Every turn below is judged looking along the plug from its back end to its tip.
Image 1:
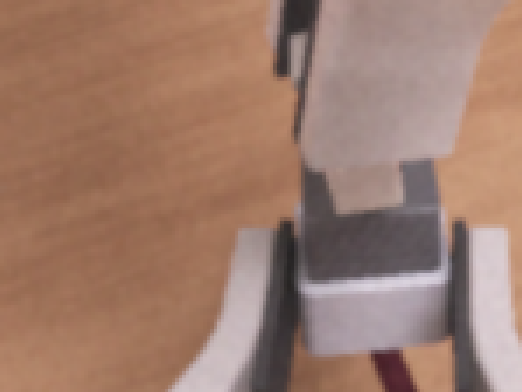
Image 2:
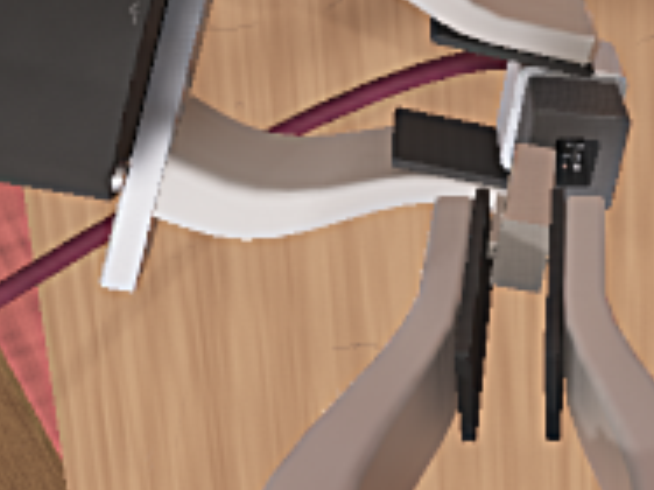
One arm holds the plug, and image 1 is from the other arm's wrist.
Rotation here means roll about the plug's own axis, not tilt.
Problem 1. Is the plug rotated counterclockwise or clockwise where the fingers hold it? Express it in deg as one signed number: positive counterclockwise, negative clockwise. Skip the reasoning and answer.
-11.2
